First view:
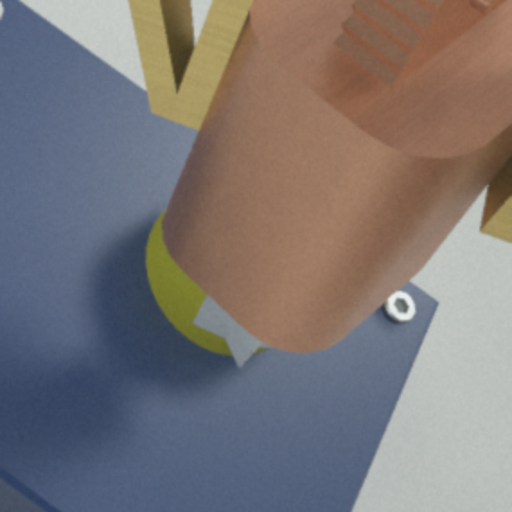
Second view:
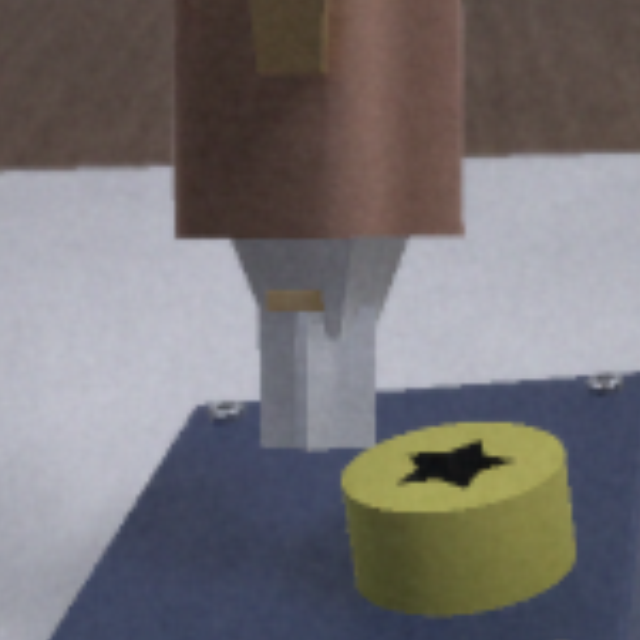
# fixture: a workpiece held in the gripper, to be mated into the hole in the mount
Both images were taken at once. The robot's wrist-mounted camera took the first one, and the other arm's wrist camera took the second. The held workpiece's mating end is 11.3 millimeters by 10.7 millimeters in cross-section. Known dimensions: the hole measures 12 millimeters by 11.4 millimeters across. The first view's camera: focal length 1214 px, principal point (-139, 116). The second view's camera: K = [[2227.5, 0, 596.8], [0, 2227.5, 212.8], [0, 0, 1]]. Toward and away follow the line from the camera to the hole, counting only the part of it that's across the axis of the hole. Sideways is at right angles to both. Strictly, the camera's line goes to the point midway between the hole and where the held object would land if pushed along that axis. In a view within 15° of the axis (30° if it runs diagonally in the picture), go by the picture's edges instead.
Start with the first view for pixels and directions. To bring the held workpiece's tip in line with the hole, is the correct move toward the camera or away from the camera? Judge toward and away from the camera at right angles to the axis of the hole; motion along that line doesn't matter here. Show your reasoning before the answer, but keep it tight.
The first view: tip at (243, 323), hole at (267, 248)
The second view: tip at (322, 445), hole at (453, 465)
Let g be the gap along the axis, d the offset away from the first view's camera, and s the offset downward in the first view
s ≈ 6.3 mm
In the first view it looks -6.7 mm out along the axis: 0.6 g + 0.8 d - 0.03 s = -6.7
In the second view it looks 3.5 mm out along the axis: 0.92 g - 0.24 d - 0.3 s = 3.5
Solving: g = 3.1 mm, d = -10.5 mm
=> Away
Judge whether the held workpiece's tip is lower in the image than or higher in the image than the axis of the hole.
Lower
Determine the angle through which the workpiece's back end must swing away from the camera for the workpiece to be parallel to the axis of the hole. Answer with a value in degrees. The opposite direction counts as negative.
+5
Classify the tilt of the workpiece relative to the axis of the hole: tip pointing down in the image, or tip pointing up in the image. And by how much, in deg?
Down, 17°
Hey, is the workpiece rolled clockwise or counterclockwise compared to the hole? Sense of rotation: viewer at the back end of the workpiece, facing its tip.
Clockwise
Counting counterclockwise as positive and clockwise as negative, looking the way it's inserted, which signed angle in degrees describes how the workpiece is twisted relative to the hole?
-20°
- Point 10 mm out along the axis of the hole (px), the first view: (314, 221)
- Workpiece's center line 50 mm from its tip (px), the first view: (413, 34)
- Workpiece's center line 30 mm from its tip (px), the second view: (319, 131)
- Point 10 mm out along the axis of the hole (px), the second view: (440, 367)
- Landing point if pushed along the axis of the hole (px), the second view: (327, 475)
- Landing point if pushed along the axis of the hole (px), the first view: (229, 330)
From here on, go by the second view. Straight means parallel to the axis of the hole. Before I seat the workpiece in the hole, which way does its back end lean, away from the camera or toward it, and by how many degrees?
Away from the camera, by 16 degrees.
